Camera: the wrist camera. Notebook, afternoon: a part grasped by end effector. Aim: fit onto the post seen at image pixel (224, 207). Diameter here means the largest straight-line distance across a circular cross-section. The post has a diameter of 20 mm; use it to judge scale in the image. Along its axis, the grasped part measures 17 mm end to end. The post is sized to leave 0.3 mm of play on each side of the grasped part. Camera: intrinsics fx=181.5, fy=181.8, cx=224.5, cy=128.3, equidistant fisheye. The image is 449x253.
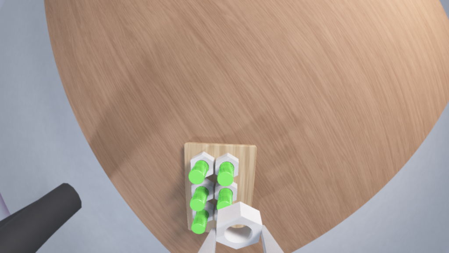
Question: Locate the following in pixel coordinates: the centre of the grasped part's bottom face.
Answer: [237, 219]
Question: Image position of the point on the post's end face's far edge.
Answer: [223, 213]
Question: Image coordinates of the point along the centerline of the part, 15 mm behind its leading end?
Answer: [238, 232]
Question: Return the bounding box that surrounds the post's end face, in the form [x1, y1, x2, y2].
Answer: [217, 201, 231, 213]
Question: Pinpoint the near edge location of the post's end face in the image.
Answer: [224, 201]
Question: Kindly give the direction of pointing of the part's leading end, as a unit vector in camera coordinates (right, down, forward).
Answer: [0.03, -0.23, 0.97]
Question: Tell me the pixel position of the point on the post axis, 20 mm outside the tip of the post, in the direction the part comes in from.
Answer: [223, 216]
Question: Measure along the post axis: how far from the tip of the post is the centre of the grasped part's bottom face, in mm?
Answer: 78 mm
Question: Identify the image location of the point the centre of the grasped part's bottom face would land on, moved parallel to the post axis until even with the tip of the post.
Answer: [237, 180]
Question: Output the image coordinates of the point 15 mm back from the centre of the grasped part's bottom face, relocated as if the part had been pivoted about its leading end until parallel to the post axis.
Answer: [237, 230]
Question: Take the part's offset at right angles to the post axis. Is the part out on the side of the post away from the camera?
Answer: No
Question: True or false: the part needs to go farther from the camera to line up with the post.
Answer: True
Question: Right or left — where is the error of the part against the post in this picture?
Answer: Right
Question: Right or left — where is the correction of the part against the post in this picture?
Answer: Left
